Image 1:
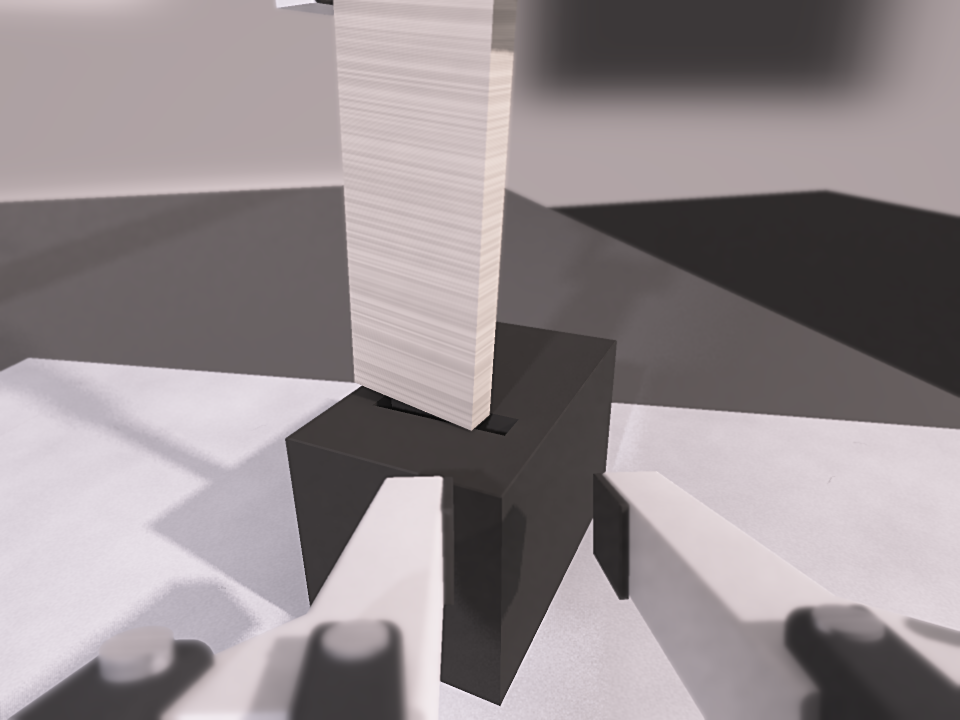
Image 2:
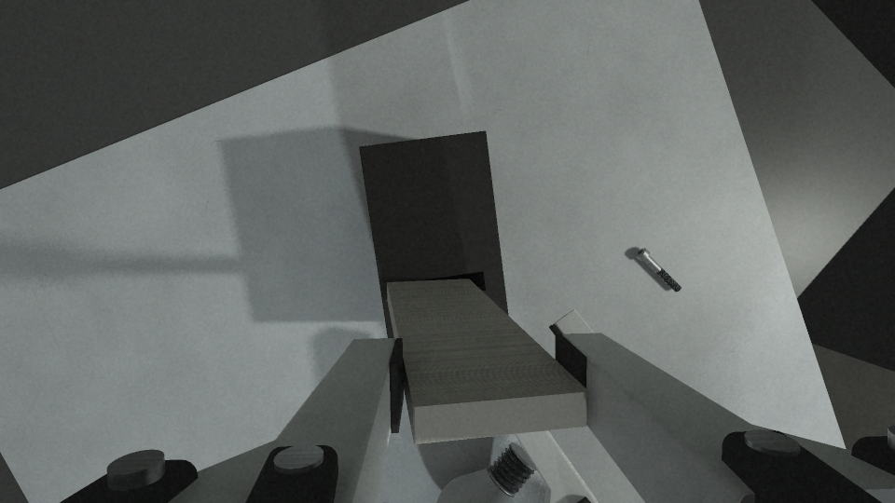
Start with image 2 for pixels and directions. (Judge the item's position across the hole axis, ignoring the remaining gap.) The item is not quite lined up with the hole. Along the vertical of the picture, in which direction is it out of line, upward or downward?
Downward
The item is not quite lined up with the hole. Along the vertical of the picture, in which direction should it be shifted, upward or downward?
Upward
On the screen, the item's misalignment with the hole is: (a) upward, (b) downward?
(b) downward
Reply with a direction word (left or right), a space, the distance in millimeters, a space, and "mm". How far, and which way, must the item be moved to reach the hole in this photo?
right 5.8 mm
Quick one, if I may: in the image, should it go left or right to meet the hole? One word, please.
right
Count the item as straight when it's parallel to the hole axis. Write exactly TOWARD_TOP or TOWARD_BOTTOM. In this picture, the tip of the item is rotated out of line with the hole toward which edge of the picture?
TOWARD_TOP
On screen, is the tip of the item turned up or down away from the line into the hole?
up
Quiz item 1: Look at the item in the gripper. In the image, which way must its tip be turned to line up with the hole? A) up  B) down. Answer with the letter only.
B
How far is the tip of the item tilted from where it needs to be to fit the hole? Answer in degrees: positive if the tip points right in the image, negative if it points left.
-6°
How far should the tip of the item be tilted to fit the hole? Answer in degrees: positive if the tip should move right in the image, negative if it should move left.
+6°
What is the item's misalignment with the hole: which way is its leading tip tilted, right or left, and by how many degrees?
Left, 6 degrees
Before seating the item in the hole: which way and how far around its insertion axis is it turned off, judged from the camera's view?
clockwise 7°
